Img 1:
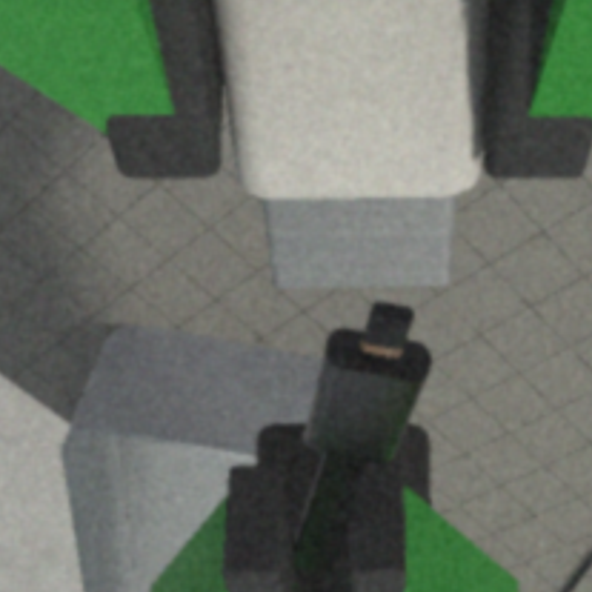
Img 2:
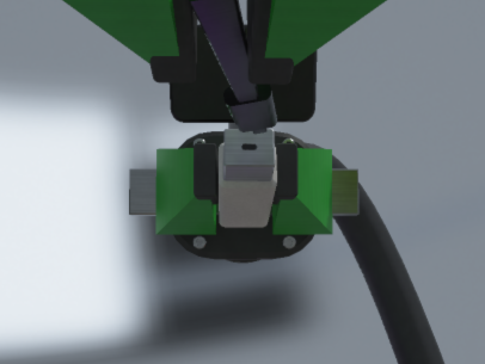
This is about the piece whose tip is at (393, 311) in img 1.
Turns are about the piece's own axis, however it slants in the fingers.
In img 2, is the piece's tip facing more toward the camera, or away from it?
Away
